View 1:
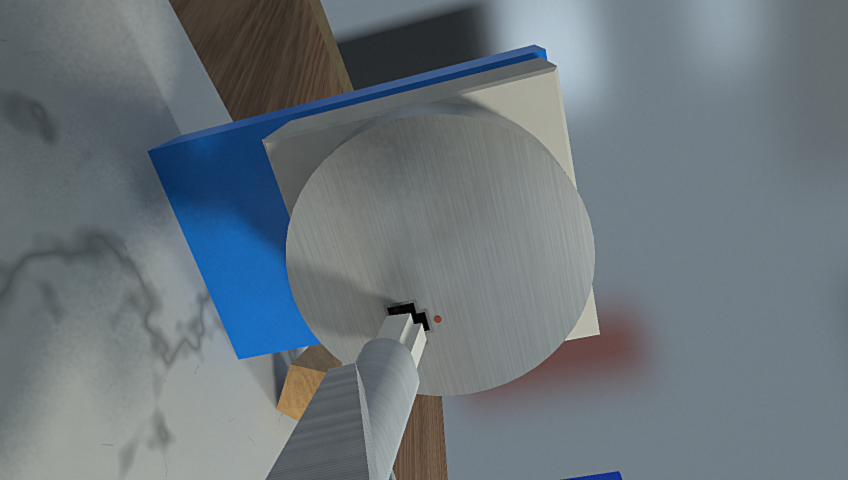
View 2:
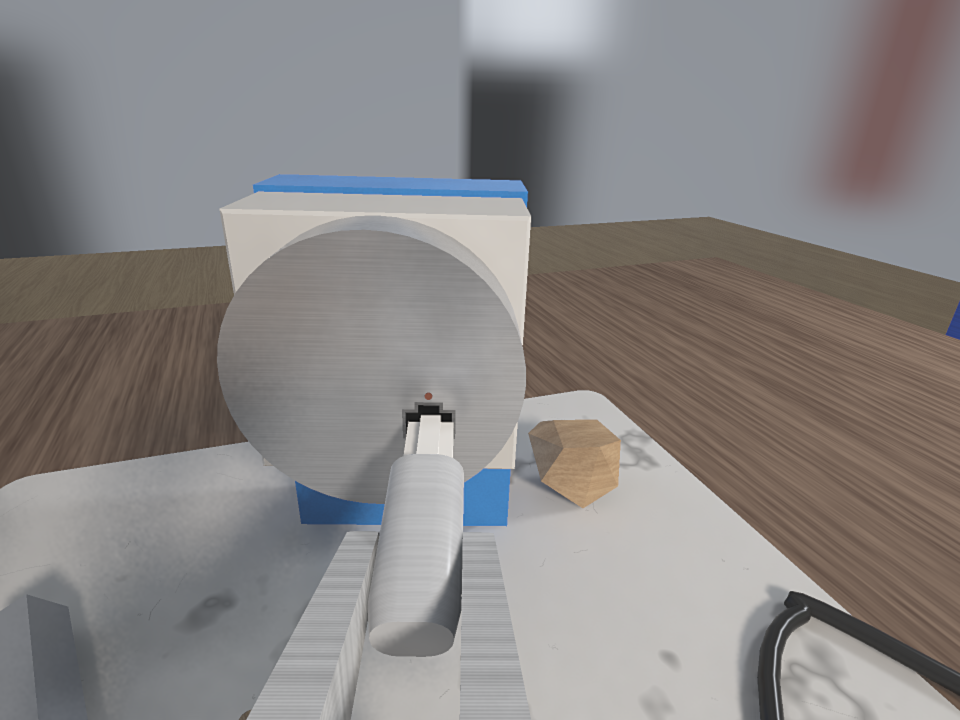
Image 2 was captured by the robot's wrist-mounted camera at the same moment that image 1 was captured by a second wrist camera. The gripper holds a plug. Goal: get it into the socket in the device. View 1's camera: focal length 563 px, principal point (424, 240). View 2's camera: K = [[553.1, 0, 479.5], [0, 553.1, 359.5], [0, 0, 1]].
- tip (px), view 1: (404, 333)
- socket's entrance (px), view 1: (406, 325)
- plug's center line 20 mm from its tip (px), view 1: (384, 380)
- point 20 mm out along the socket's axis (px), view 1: (399, 369)
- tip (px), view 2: (431, 431)
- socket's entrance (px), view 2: (428, 424)
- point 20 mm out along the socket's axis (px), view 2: (423, 469)
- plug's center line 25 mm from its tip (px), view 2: (424, 505)
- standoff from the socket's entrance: 2.6 mm
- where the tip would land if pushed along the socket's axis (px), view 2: (431, 425)
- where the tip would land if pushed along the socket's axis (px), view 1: (405, 327)
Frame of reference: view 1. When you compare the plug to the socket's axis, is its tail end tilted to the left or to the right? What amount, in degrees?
8 degrees left
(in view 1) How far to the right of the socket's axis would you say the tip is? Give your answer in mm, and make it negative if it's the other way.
-0.1
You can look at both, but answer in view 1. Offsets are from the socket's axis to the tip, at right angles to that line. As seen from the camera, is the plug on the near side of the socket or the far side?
far
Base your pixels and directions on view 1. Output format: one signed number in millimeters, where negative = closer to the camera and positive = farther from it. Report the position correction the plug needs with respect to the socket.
-0.9
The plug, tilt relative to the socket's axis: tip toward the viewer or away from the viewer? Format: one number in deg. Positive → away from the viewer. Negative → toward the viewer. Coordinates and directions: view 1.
-3
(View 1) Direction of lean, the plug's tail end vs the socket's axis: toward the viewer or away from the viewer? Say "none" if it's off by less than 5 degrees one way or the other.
none
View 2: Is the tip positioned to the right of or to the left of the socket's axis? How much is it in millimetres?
0.8 mm right
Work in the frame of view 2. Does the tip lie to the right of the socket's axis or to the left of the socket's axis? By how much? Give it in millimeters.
0.8 mm right
